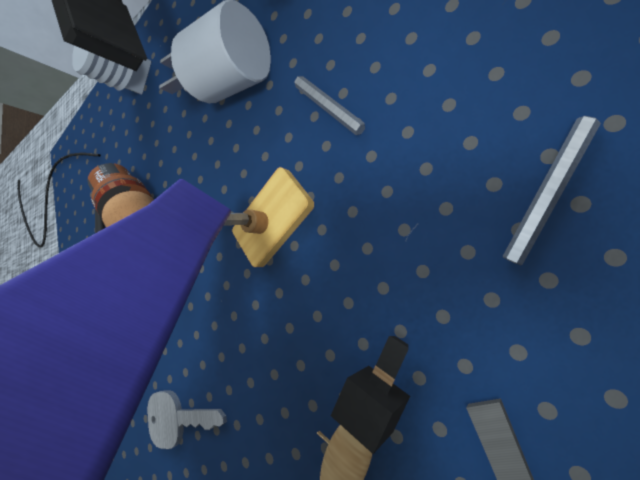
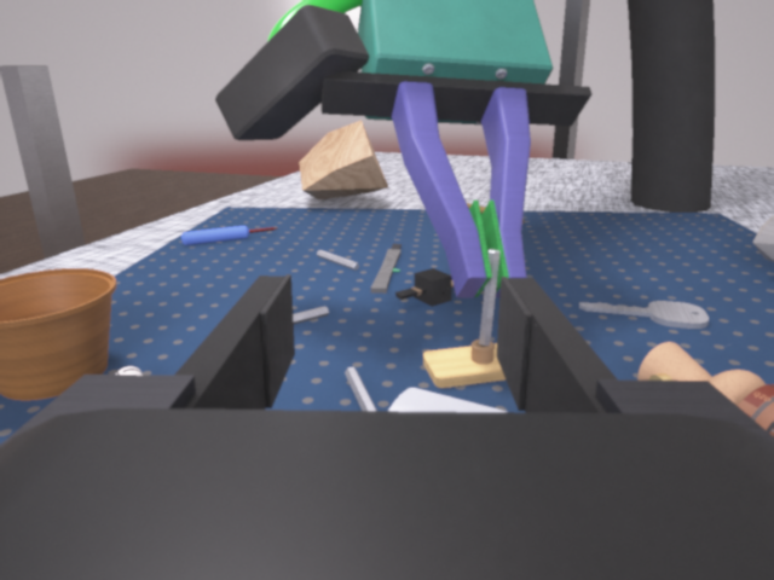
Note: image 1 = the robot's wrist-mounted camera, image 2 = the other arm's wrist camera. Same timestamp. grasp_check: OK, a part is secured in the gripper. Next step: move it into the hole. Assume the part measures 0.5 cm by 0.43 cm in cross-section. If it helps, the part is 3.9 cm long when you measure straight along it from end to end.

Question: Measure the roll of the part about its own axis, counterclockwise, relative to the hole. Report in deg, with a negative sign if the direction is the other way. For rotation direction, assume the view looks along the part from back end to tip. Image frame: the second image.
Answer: 8
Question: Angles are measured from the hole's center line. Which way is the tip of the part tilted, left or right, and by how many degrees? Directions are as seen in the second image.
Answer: Left, 3 degrees
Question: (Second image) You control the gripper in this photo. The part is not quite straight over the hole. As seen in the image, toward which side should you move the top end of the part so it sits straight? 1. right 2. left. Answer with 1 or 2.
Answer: 2
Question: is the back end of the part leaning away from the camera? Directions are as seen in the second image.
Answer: yes
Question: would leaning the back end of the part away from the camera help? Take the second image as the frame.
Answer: no
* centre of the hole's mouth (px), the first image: [247, 220]
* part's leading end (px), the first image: [245, 218]
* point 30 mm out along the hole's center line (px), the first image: [176, 209]
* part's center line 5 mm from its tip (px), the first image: [235, 219]
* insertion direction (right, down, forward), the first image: [0.55, 0.08, 0.83]
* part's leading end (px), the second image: [484, 344]
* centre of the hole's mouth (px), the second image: [483, 343]
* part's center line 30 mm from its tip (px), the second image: [492, 272]
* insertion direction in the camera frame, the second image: [0.01, 0.94, 0.35]
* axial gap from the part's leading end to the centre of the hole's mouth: 0.4 mm
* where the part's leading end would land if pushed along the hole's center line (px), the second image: [484, 345]
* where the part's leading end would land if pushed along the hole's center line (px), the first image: [246, 218]
